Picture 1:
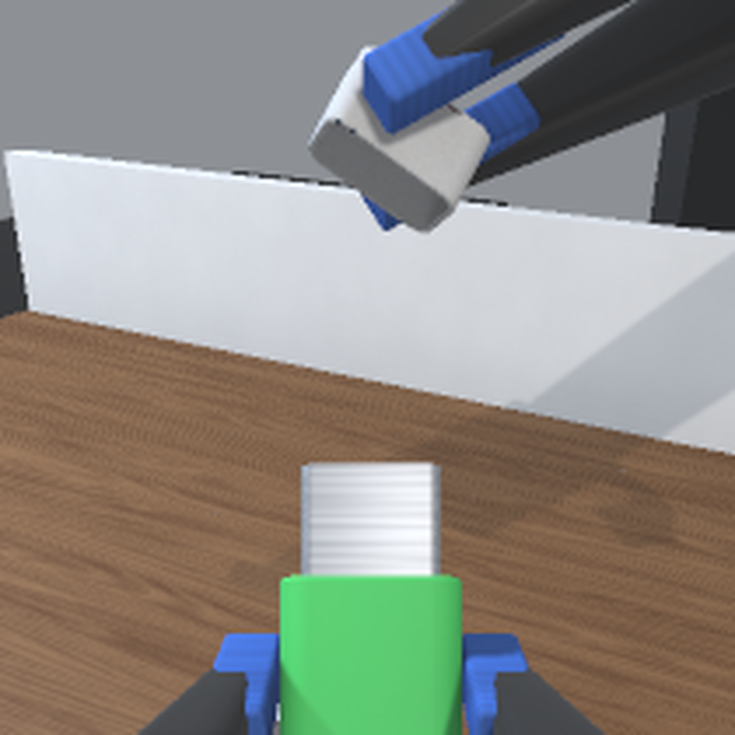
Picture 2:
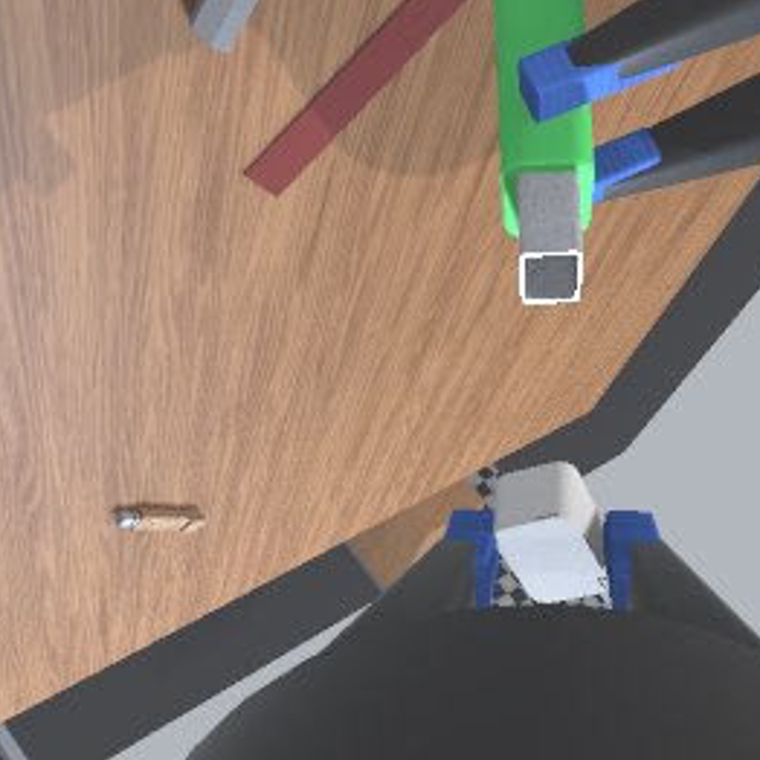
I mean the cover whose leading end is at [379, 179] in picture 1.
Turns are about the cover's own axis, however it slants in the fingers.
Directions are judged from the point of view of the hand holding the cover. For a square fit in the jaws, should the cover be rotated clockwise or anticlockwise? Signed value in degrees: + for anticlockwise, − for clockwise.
-21
